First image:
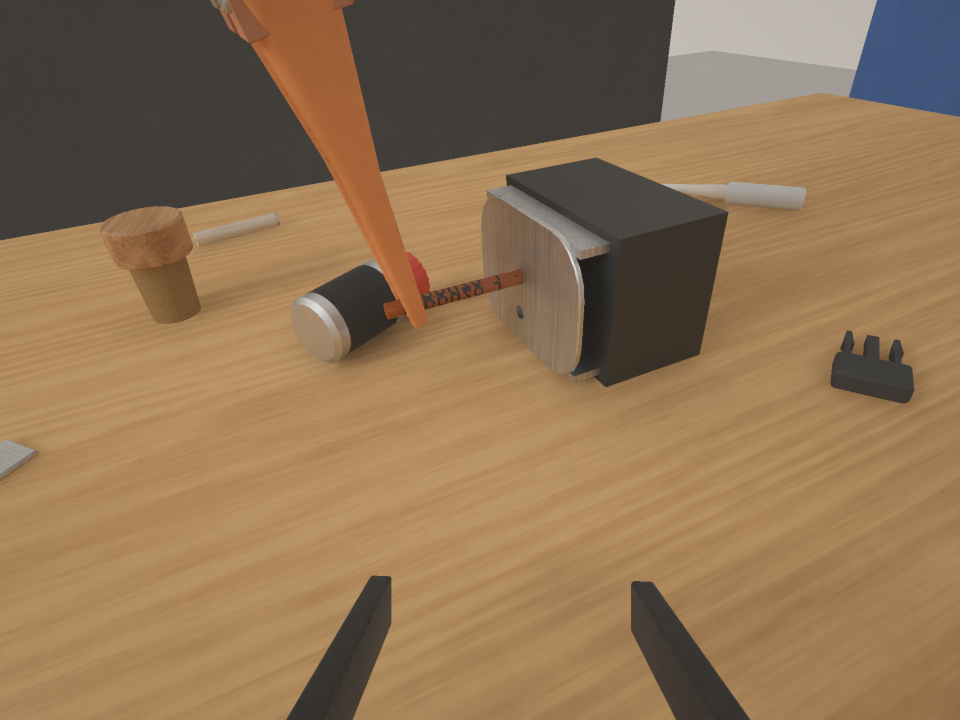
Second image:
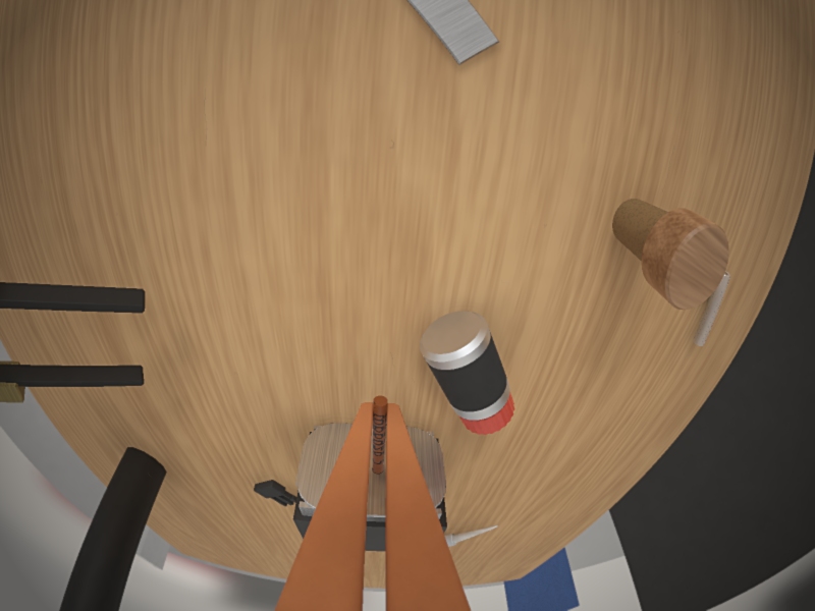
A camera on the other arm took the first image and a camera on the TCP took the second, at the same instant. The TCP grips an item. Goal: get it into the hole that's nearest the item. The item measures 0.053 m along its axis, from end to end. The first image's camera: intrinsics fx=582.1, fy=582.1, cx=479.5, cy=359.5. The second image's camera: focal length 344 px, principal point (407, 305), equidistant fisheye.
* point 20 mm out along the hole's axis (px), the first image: (472, 289)
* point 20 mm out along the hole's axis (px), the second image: (378, 447)
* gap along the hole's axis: 0.2 mm
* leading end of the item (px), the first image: (519, 276)
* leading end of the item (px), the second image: (377, 468)
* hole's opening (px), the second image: (377, 469)

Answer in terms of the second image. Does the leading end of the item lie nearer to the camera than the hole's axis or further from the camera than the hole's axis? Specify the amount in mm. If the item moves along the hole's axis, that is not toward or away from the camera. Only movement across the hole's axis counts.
0.0 mm
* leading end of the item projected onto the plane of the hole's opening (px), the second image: (377, 468)
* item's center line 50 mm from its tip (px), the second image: (380, 405)
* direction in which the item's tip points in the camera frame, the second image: [-0.08, 0.84, 0.53]
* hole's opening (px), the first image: (519, 276)
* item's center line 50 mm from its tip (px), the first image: (394, 309)
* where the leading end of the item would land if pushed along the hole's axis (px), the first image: (519, 276)
